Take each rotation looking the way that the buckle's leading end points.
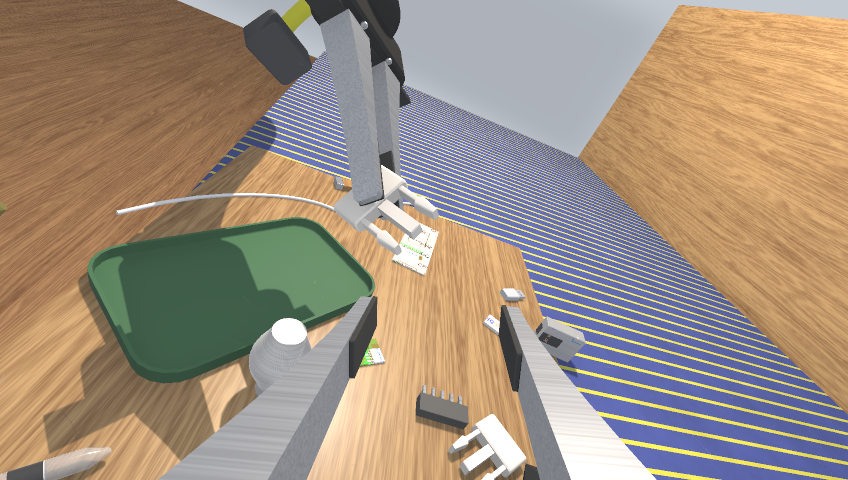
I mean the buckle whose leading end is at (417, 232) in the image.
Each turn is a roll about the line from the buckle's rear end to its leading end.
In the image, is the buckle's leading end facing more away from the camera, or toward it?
toward
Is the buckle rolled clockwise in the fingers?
no
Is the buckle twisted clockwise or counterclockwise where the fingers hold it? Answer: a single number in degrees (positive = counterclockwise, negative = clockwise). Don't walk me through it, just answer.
18
